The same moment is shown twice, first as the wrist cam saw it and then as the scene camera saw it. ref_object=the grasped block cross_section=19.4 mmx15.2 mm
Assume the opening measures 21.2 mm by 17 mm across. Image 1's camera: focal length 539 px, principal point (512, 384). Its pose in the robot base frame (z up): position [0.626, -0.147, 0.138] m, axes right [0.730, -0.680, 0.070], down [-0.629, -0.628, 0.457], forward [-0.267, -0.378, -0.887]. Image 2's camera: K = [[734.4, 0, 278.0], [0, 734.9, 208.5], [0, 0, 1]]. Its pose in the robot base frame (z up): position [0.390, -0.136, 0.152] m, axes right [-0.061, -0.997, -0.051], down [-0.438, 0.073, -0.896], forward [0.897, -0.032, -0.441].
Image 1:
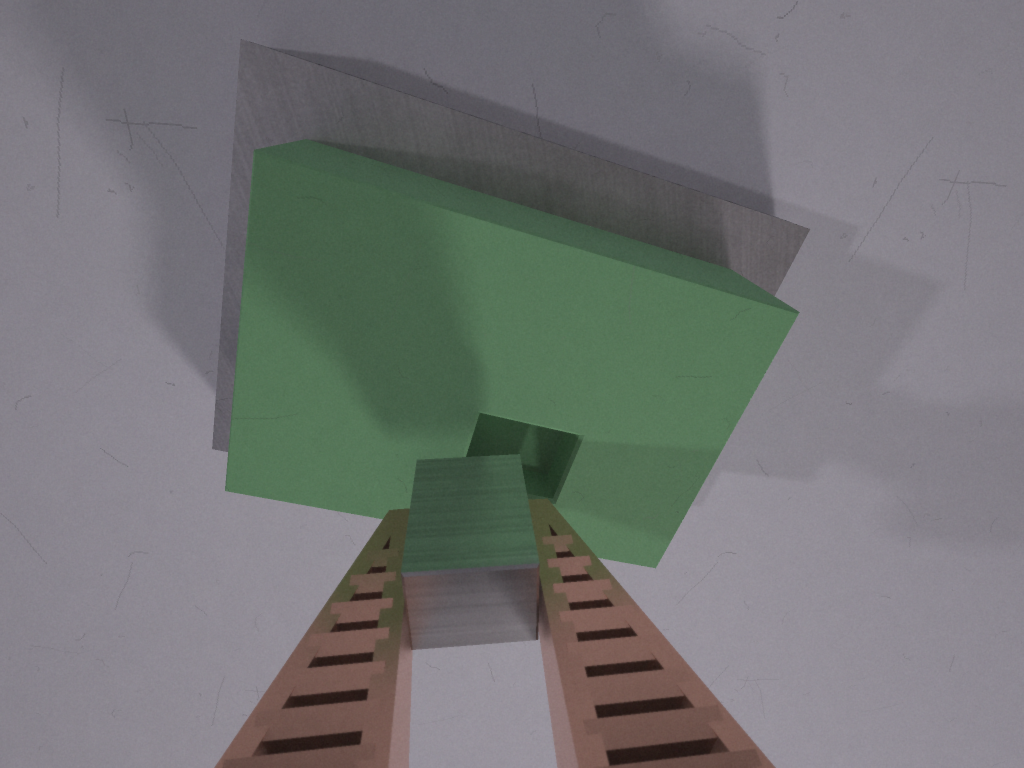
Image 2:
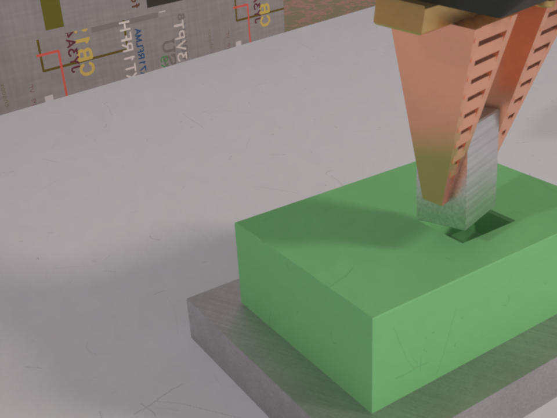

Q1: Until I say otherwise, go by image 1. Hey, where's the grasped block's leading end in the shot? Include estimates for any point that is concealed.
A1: (470, 488)
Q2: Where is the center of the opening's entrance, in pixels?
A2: (518, 459)
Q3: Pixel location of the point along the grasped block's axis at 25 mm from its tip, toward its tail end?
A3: (472, 585)
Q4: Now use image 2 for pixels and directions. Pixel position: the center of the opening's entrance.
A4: (466, 220)
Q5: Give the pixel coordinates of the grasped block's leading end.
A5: (456, 213)
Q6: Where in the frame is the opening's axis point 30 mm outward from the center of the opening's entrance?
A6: (473, 128)
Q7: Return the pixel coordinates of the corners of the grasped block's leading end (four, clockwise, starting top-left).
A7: (418, 219), (449, 197), (493, 206), (464, 230)
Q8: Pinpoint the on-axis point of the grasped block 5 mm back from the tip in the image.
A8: (456, 197)
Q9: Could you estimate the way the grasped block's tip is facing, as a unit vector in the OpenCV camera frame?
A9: [0.08, 0.91, 0.40]
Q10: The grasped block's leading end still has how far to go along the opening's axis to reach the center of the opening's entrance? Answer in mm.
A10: 7.1 mm
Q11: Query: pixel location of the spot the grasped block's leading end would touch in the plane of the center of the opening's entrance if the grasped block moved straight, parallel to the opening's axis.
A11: (455, 234)
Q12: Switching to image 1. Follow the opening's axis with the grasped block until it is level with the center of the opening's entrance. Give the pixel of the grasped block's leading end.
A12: (470, 467)
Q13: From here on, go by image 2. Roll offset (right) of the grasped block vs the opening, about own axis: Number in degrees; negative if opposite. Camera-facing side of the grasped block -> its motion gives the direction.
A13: 17
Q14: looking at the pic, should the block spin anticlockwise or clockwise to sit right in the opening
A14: clockwise
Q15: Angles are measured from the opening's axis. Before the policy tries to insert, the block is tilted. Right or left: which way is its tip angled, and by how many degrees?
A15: Right, 2 degrees
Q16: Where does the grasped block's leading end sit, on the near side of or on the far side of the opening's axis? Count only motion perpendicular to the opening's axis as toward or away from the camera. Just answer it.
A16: near side
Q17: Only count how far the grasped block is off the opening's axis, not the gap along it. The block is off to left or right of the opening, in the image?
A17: Left
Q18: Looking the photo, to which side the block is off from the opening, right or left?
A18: Left
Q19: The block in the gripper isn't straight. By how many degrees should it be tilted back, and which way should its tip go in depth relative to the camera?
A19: 2°, tip away from the camera
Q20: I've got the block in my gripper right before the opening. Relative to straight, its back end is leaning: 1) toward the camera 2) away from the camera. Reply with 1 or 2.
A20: 2
